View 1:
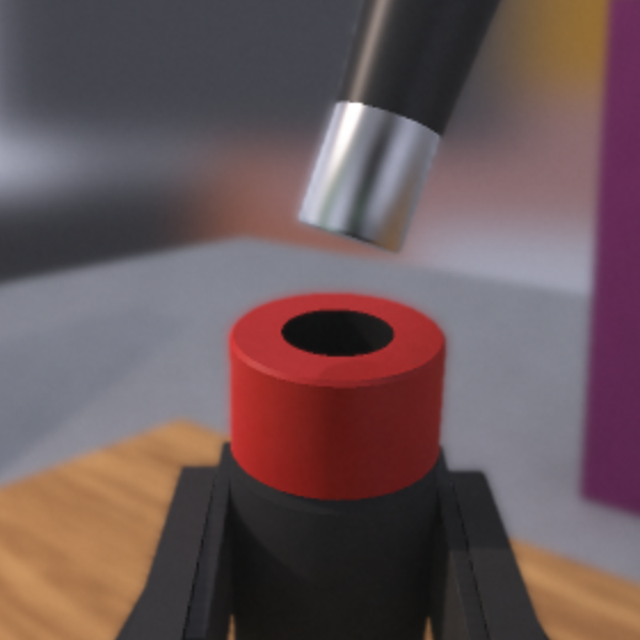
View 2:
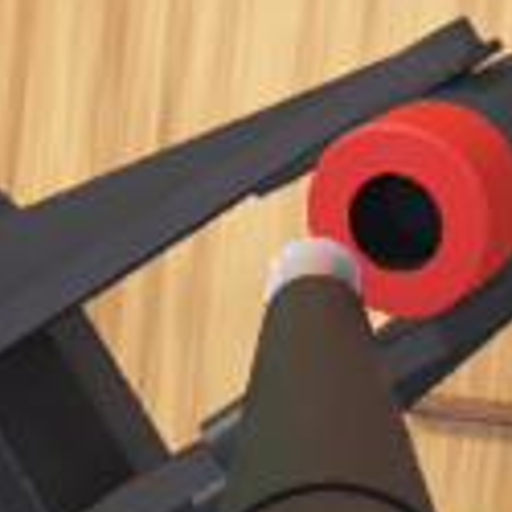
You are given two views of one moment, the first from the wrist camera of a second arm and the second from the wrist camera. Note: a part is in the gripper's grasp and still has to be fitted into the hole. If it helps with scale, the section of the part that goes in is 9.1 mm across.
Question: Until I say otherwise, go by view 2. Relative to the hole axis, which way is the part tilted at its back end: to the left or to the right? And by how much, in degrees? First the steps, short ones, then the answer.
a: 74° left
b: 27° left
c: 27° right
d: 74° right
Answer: Tip at (313, 280)
30 mm back along its center line: (320, 422)
If it were straight, that would be at (148, 389)
The difference has a component of 155.1 px to the right
At about 11.45 px/mm, that's 155.1 / 11.45 = 13.5 mm
Its back end leans asin(13.5 / 30) = 27° that way, so its tip points to the left
=> c

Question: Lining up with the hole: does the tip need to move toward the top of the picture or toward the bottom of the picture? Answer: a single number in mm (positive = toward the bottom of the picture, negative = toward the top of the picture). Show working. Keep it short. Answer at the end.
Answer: Tip at (313, 280), hole at (394, 223)
Gap along the axis ≈ 10.7 mm
Pushed straight in, it lands at (360, 250)
Its miss has a component of 31.7 px toward the bottom of the picture
Scale that way ≈ 9.64 px/mm
Offset = 31.7 / 9.64 = 3.3 mm
=> -3.3

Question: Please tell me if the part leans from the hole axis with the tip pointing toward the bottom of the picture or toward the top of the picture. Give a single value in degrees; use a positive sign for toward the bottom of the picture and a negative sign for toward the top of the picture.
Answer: -3
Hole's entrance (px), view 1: (337, 331)
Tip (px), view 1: (348, 238)
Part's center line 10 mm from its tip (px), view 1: (387, 123)
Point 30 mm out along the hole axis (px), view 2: (252, 316)
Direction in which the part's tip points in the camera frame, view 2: [-0.02, -0.31, 0.95]
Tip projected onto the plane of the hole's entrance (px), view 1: (344, 355)
